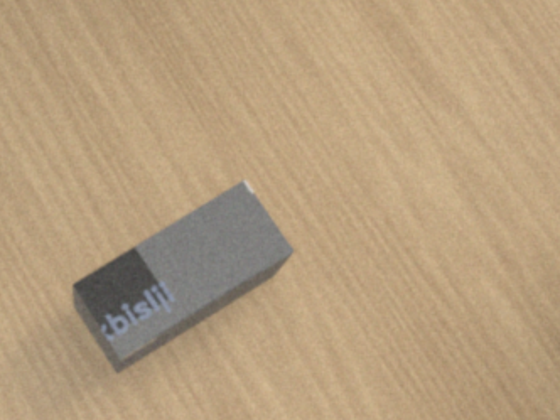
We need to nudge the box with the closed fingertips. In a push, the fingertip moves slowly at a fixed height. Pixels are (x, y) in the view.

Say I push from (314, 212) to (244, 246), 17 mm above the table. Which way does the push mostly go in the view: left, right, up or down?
left

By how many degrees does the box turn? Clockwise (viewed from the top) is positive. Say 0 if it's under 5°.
0
